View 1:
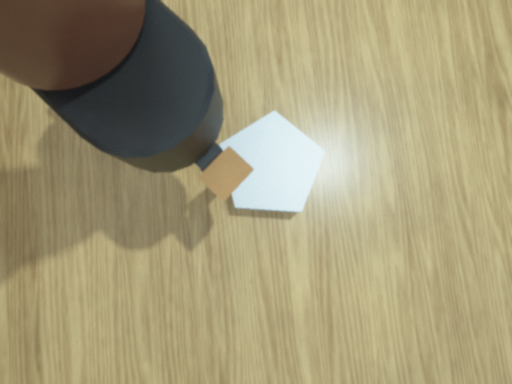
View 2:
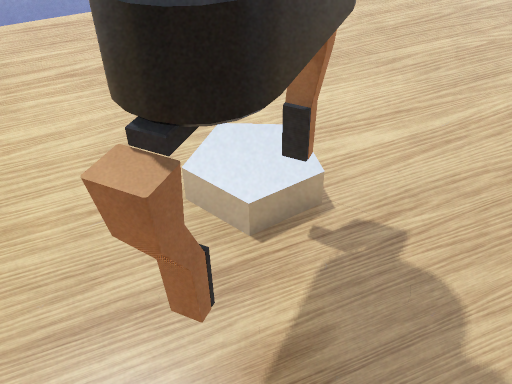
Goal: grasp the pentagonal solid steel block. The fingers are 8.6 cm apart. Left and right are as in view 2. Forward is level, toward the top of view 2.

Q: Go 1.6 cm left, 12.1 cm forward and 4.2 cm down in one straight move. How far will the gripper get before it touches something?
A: About 6.5 cm
